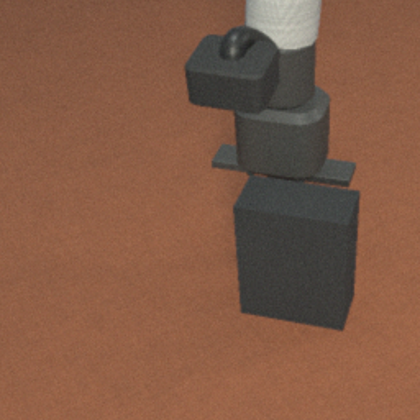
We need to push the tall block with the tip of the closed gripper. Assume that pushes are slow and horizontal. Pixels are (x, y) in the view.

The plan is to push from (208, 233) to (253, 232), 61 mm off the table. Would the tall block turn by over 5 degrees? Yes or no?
No
